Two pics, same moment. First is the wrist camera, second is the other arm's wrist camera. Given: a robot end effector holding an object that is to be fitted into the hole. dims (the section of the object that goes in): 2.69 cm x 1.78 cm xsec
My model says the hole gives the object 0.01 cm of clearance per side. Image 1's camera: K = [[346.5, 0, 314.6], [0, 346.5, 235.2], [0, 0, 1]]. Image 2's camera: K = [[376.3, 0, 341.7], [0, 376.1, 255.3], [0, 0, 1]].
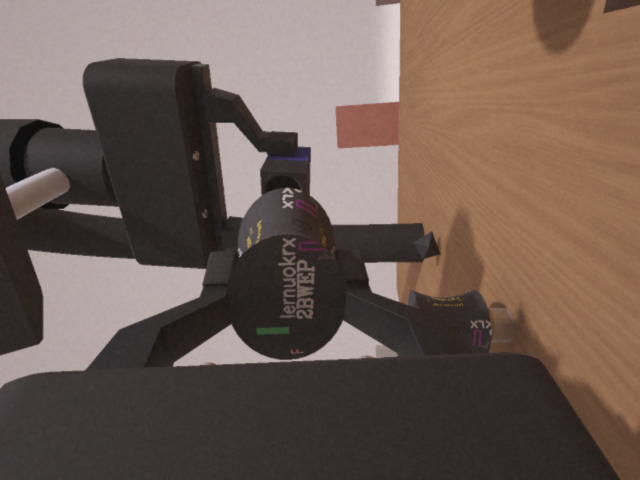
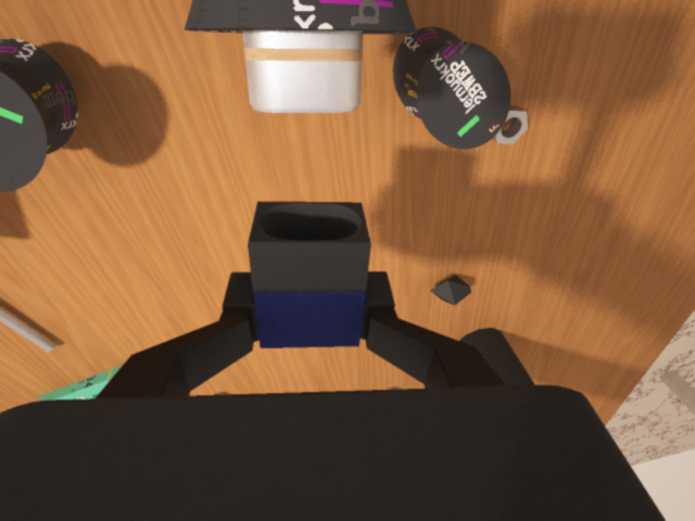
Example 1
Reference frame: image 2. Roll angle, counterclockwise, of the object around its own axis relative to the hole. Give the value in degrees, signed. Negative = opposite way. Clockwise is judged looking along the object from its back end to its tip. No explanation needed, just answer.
0
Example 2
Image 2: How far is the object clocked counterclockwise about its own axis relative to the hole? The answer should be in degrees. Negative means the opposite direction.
0
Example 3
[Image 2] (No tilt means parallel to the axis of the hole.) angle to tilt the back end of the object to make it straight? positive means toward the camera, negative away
+8°
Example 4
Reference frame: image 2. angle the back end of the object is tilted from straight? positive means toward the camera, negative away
-8°
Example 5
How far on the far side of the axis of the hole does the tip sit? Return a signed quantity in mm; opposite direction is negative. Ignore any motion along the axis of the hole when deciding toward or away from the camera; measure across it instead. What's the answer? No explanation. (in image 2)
5
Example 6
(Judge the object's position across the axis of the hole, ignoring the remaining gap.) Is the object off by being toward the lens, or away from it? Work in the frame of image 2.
Away from the lens, 5 mm.
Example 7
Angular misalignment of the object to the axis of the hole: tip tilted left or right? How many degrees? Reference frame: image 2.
2° right
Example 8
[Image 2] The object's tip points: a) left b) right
b
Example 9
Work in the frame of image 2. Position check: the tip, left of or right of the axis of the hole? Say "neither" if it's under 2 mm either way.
neither
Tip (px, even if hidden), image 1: (286, 228)
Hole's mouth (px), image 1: (283, 200)
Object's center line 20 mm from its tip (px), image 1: (286, 253)
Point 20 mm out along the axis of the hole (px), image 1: (277, 219)
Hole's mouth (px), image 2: (310, 220)
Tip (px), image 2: (306, 107)
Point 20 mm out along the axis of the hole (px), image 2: (310, 151)
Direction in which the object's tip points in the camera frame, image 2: [-0.01, 0.87, 0.49]
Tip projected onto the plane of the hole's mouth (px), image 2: (306, 210)
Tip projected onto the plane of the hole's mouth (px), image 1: (293, 199)
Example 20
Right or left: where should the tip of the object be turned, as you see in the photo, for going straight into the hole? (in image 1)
right
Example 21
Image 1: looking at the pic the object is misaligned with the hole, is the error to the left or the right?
to the right
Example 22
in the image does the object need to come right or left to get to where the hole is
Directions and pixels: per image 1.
left
